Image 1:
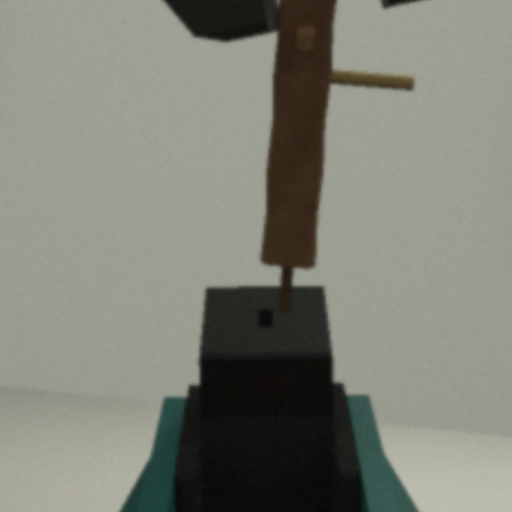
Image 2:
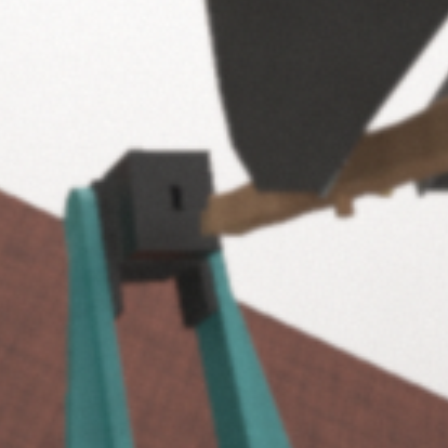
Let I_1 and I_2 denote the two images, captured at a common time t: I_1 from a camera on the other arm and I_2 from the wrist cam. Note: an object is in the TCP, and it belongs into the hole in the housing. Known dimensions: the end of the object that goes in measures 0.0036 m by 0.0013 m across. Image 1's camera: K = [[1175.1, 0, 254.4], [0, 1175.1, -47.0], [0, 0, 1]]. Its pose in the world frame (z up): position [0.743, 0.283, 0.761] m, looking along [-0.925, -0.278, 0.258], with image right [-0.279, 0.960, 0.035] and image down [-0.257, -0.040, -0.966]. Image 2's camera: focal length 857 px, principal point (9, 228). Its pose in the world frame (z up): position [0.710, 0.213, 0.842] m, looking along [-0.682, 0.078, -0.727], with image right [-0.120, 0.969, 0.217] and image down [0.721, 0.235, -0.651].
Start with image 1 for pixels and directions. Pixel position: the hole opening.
(265, 317)
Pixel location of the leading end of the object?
(284, 303)
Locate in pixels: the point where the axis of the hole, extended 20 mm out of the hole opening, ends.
(262, 141)
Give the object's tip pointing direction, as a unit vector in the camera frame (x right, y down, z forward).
[-0.06, 0.96, 0.26]
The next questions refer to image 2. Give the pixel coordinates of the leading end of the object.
(205, 223)
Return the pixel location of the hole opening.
(176, 197)
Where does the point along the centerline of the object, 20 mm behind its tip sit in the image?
(287, 194)
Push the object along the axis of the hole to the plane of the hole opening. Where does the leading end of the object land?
(193, 231)
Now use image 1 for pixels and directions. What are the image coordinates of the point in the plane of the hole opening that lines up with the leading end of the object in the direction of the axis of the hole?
(285, 341)
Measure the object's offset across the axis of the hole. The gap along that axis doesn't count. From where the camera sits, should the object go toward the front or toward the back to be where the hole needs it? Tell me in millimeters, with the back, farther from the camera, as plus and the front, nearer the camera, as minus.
+5.4 mm
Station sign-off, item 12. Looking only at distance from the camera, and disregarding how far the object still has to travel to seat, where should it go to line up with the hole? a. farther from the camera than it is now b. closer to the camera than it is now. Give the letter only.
a
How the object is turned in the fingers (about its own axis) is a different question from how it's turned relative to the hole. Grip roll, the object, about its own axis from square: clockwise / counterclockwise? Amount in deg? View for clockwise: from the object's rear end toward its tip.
Unclear from this view: probably between 21° clockwise and 9° counterclockwise. A closer look or another angle would help.
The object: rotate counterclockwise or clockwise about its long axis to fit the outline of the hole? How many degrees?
Hard to tell from this view: probably between 4° clockwise and 26° counterclockwise. A closer look or another angle would help.
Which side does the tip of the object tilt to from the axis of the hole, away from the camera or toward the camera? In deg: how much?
away, 6°
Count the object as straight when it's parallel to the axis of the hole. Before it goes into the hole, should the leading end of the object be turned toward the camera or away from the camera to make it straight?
toward
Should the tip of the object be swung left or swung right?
It should be swung right.
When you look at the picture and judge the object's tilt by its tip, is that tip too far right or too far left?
The tip is too far left.
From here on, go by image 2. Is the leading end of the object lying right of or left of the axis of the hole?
right
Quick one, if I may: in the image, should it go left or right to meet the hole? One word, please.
left
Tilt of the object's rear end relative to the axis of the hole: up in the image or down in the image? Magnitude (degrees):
down, 5°
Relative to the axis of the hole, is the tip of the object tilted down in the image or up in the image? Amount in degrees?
up, 5°
